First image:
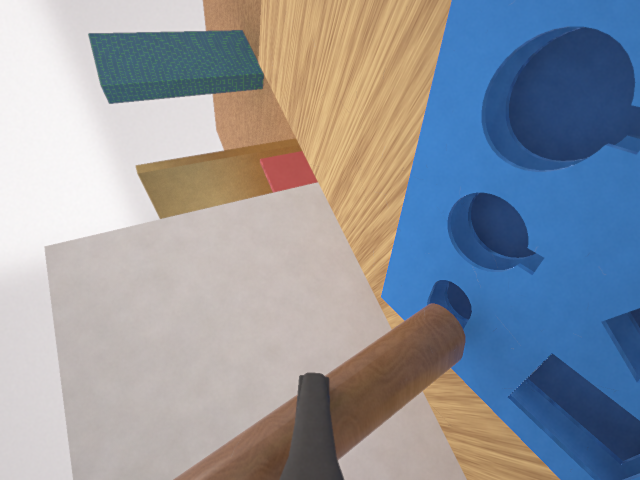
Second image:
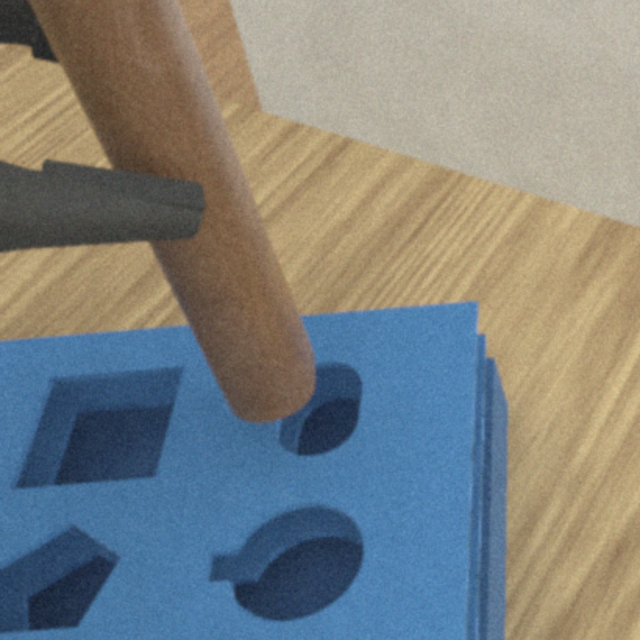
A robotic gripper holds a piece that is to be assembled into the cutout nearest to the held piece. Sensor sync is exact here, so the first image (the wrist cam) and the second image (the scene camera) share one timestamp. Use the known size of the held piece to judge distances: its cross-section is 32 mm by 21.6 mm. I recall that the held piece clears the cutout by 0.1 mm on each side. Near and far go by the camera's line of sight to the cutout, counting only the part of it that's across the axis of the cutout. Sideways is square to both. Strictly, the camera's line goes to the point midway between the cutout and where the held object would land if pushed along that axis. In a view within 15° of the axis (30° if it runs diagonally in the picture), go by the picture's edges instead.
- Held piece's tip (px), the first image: (443, 332)
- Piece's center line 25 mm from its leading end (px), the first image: (402, 363)
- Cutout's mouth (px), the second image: (319, 407)
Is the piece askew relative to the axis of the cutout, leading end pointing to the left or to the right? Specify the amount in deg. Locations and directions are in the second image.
Left, 3°
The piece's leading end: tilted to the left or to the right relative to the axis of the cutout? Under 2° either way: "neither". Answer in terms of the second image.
Left
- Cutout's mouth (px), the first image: (447, 307)
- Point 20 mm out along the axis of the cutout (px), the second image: (296, 357)
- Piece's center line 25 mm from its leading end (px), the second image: (239, 303)
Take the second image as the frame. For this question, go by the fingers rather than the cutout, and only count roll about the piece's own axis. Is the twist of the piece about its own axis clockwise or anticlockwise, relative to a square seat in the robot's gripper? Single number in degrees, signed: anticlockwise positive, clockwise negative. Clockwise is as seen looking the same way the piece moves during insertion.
-3
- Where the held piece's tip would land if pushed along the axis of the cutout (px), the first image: (461, 320)
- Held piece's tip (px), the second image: (272, 378)
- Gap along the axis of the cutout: 13.1 mm
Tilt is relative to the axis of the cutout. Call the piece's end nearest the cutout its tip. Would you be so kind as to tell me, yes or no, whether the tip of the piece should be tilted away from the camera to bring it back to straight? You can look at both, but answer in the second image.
Yes
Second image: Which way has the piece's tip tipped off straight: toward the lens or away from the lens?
Toward the lens, by 6°.
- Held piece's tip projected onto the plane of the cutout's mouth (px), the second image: (288, 409)
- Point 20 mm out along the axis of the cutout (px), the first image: (418, 326)
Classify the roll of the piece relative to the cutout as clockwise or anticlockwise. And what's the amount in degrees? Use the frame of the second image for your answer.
Anticlockwise, 9°
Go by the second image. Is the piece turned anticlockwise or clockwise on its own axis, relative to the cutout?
Anticlockwise
